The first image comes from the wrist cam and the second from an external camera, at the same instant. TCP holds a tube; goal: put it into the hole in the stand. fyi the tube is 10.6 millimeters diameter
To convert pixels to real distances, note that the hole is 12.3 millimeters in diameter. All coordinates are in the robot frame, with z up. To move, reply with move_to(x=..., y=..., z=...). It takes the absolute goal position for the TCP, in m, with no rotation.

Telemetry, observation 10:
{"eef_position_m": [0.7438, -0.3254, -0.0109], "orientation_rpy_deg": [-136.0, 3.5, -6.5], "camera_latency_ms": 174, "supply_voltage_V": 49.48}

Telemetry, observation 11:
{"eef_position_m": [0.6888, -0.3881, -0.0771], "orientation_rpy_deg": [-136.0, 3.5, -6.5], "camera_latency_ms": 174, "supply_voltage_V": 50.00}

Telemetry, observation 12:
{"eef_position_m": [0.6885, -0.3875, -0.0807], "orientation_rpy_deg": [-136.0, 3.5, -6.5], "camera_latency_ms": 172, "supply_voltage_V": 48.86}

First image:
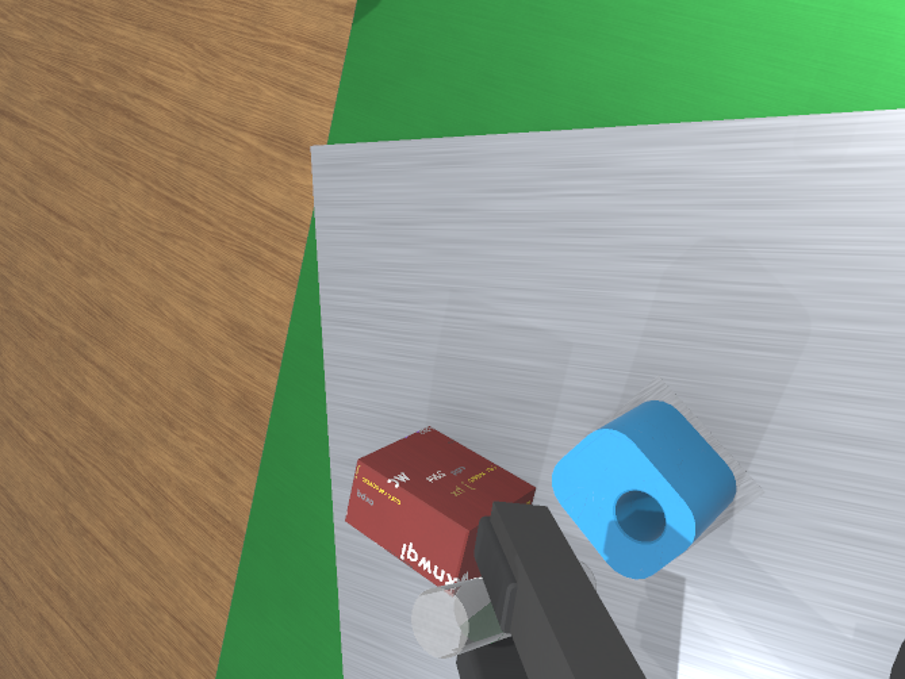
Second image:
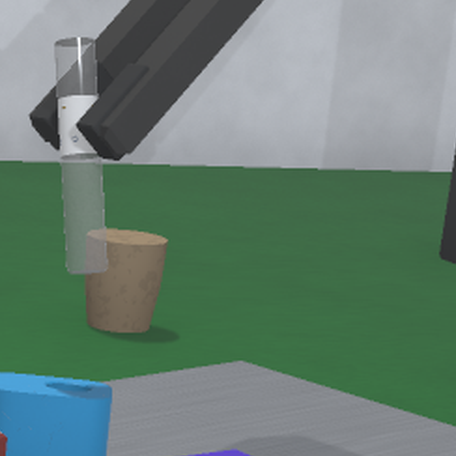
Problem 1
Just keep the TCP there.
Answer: move_to(x=0.6885, y=-0.3875, z=-0.0807)
